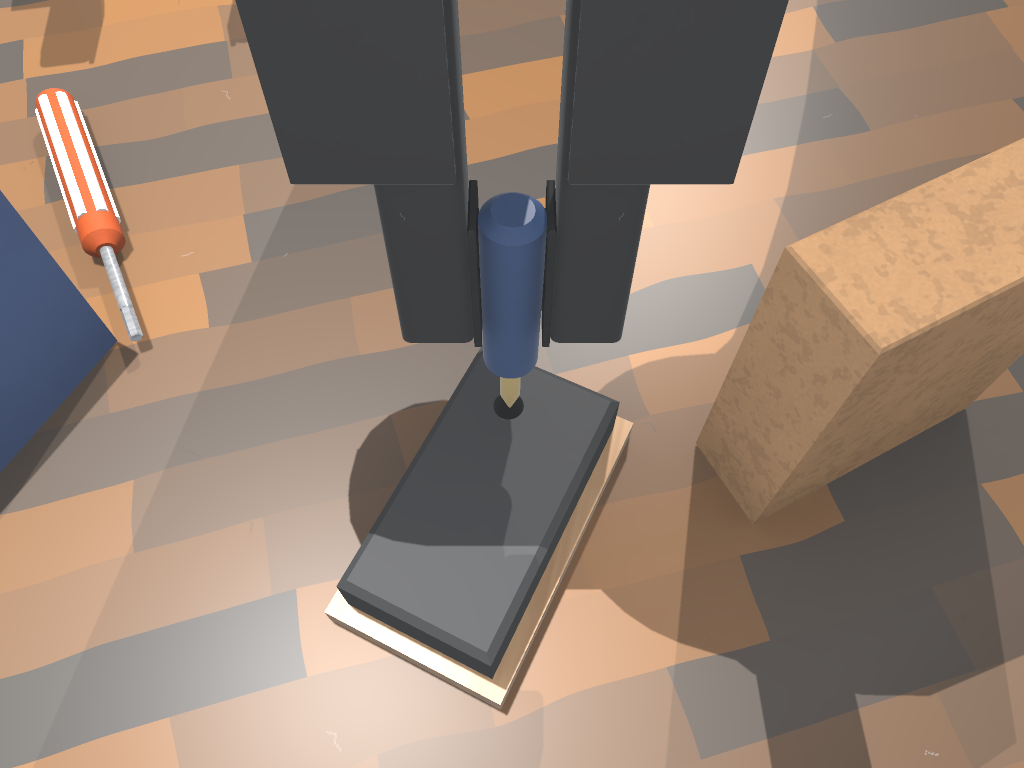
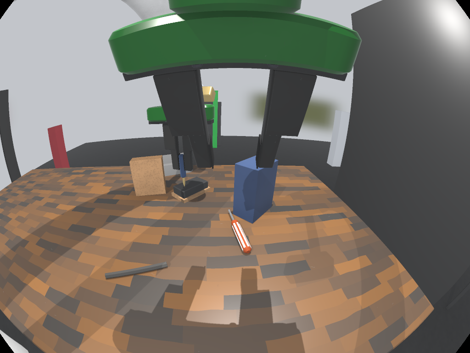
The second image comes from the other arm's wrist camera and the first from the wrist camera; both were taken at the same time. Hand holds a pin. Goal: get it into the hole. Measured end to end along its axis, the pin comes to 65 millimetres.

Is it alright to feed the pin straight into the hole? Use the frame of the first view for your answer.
Yes. It's lined up and straight, so slide it straight in.
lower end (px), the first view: (509, 406)
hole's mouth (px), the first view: (508, 405)
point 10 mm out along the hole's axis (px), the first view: (508, 384)
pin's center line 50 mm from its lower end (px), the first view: (512, 269)
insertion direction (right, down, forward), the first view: [0.00, 0.49, 0.87]
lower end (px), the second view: (184, 186)
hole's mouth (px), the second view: (184, 187)
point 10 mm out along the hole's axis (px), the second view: (184, 182)
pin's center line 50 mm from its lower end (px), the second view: (182, 162)
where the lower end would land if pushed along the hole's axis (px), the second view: (184, 186)
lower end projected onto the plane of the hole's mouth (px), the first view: (509, 408)
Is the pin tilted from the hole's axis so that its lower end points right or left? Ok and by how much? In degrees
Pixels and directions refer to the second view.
right, 1°
